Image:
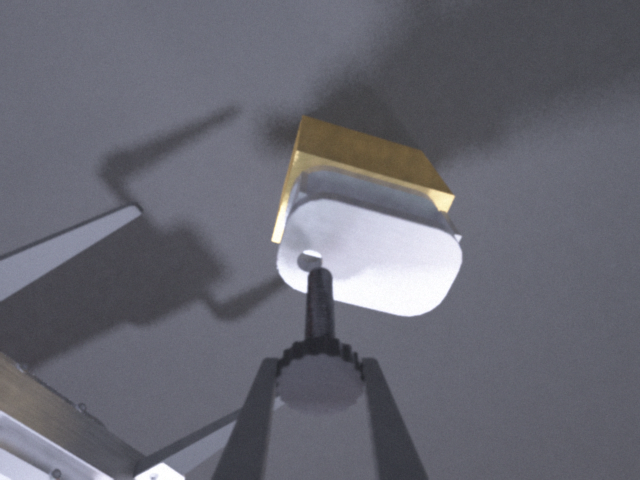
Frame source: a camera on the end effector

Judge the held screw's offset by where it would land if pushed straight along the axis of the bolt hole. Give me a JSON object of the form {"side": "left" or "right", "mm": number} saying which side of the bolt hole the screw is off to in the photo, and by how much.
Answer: {"side": "right", "mm": 4.1}
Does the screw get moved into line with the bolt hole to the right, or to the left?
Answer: left
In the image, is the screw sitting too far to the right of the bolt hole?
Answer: Yes
